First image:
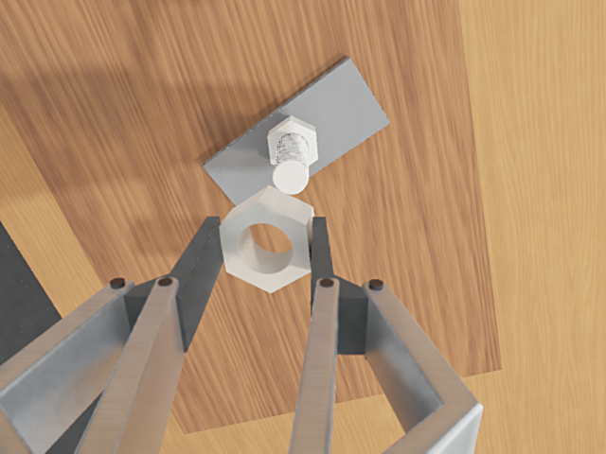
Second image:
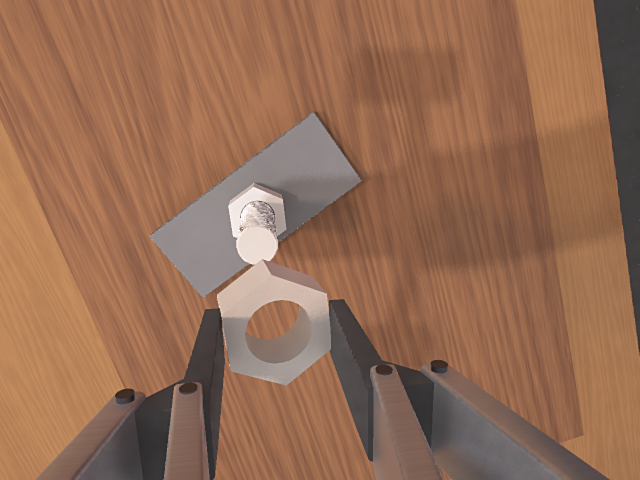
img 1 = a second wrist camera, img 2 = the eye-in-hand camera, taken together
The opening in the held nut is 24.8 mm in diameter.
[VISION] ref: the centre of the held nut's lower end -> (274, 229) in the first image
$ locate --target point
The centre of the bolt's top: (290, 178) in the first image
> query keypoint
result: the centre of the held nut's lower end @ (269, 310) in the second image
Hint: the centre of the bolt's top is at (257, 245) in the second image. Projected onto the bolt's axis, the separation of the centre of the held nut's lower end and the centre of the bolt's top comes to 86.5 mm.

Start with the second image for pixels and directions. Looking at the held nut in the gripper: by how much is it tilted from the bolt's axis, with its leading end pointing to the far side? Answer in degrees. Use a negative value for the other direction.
0
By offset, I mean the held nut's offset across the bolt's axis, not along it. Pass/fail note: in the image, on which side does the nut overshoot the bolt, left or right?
Right
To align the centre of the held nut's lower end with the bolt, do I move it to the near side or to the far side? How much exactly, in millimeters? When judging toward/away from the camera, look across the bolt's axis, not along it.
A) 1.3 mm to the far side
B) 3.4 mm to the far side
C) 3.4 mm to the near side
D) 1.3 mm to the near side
C
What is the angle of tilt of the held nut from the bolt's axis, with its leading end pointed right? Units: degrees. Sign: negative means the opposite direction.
-9
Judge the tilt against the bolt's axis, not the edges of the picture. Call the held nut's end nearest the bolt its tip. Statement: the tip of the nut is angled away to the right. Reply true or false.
false
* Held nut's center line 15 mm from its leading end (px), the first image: (267, 243)
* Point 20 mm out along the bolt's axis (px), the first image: (289, 188)
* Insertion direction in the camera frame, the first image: [0.00, -0.42, 0.91]
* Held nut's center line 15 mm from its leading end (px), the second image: (276, 326)
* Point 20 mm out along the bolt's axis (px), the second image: (257, 255)
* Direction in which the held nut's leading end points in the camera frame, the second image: [-0.27, -0.24, 0.93]
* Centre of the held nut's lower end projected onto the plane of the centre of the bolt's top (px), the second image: (266, 251)
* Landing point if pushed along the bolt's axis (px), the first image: (282, 172)
